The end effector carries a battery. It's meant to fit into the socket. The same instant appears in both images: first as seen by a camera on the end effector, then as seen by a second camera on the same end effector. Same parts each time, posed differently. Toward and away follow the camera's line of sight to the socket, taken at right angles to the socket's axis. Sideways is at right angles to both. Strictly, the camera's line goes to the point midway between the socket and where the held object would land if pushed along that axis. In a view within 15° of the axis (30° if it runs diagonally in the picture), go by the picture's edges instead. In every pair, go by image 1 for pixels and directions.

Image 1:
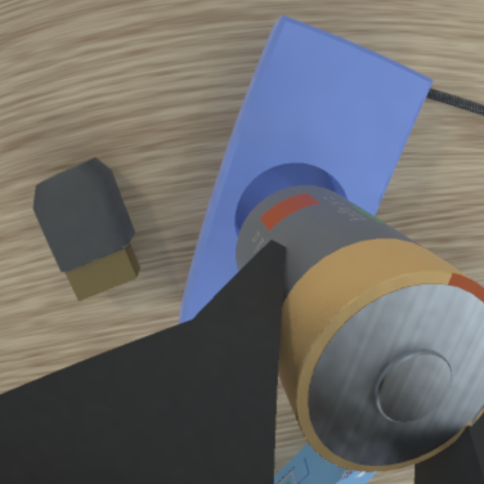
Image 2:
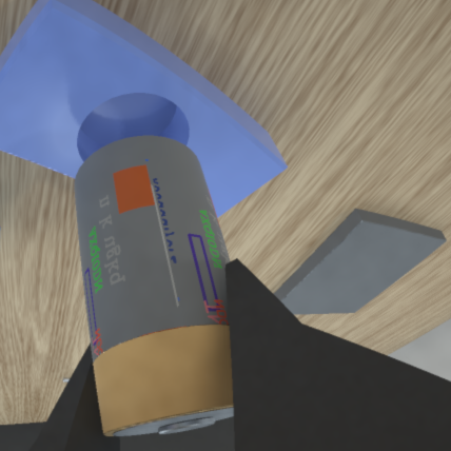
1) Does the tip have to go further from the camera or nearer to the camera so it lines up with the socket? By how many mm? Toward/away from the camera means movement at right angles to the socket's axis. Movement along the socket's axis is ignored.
Nearer, 1.5 mm
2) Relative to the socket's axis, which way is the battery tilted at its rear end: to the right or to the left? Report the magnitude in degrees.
Right, 5 degrees
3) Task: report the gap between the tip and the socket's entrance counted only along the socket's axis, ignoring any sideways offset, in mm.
20.0 mm

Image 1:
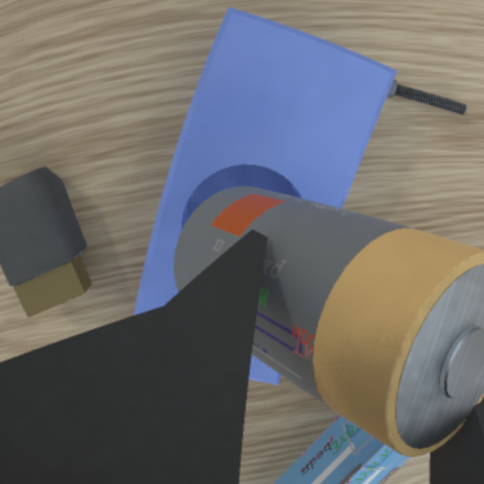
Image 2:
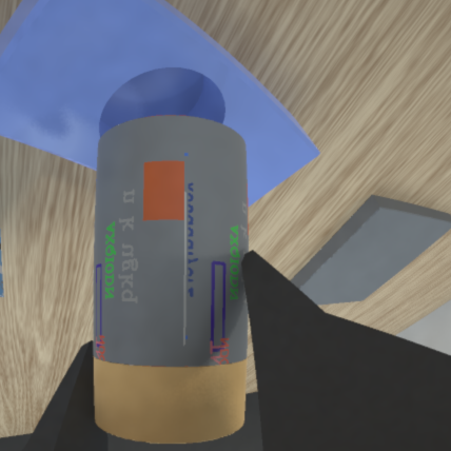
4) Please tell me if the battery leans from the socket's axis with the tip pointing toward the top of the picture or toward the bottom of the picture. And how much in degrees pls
Up, 3 degrees
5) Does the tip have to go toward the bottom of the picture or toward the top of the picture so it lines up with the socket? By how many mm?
Up, 3.2 mm
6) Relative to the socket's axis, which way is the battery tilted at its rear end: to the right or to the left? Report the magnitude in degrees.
Right, 30 degrees
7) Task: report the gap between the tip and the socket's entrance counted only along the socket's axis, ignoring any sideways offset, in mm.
14.6 mm

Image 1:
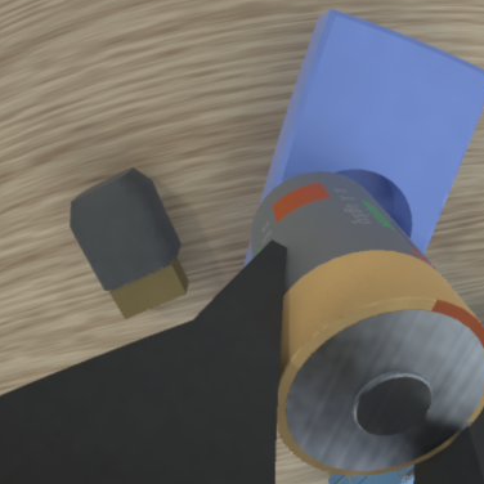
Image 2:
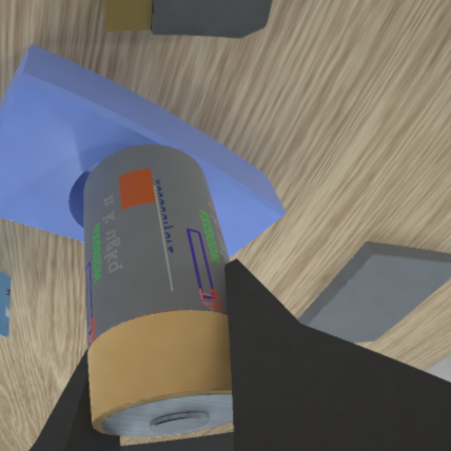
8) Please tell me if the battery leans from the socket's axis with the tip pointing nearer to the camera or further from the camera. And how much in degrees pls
Nearer, 2 degrees
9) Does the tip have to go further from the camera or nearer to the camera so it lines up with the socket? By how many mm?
Further, 6.2 mm
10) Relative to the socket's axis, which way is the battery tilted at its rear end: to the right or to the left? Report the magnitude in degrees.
Right, 1 degree
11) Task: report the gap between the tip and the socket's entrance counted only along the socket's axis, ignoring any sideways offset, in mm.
7.8 mm

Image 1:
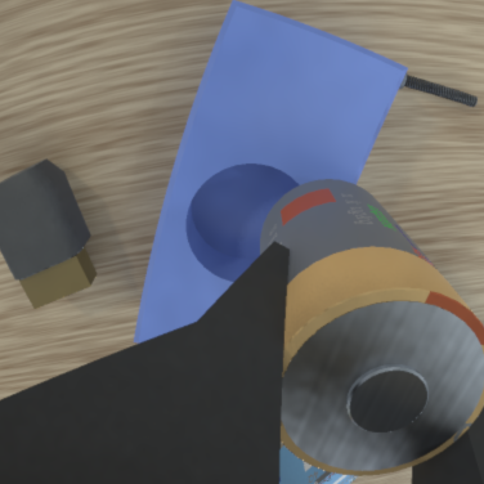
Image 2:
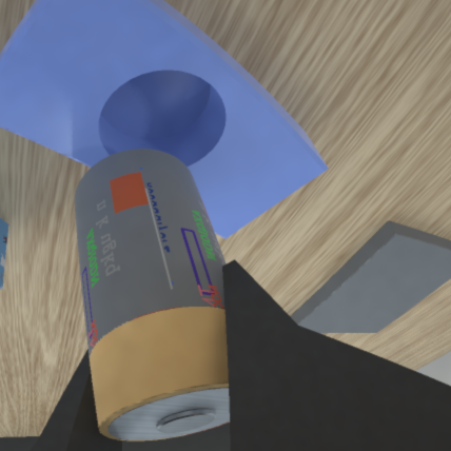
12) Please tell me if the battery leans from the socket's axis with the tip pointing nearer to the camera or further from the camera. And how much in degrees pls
Further, 2 degrees
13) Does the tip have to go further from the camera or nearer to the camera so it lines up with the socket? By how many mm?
Nearer, 7.2 mm
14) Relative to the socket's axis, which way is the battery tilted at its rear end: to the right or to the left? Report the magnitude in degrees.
Left, 2 degrees
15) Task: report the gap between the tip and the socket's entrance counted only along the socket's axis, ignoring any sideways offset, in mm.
9.6 mm

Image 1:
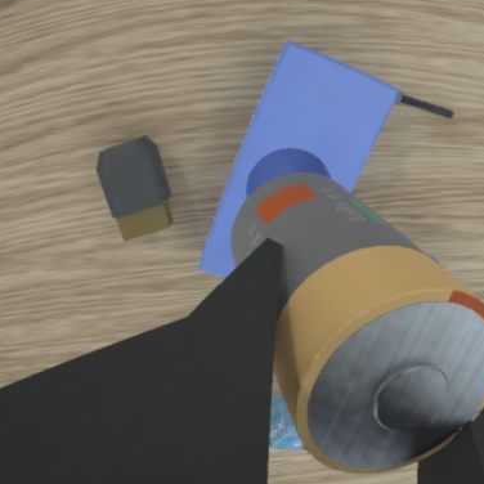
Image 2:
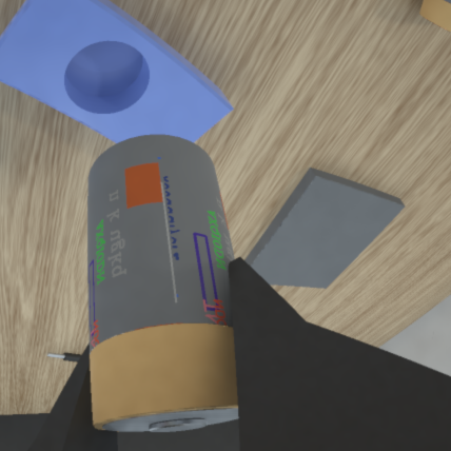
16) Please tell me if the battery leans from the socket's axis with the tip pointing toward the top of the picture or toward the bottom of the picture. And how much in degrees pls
Up, 3 degrees
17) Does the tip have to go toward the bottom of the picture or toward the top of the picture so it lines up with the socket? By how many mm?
Down, 5.1 mm
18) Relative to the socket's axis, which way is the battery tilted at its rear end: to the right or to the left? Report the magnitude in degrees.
Right, 10 degrees
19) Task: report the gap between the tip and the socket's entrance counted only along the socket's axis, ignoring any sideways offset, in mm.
69.3 mm
